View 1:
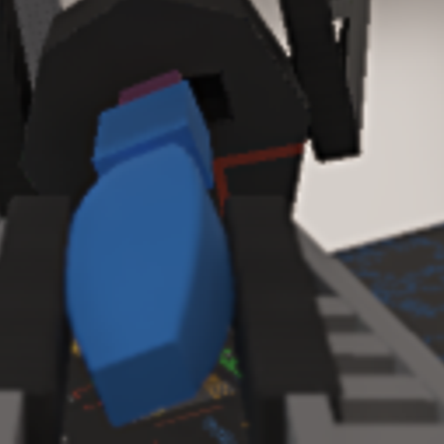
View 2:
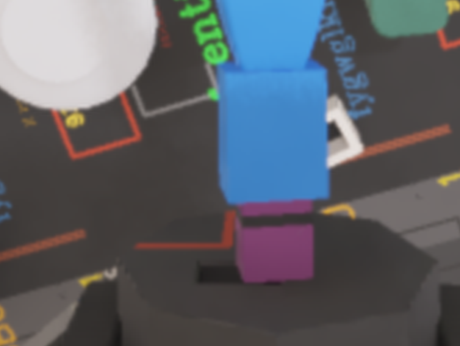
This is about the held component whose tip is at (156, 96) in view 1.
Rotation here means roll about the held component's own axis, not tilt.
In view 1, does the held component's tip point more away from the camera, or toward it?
Away

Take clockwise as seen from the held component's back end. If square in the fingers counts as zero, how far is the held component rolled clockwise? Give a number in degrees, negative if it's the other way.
-21

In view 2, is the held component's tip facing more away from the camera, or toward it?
Away

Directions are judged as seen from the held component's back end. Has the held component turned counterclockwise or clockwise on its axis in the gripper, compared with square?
Counterclockwise
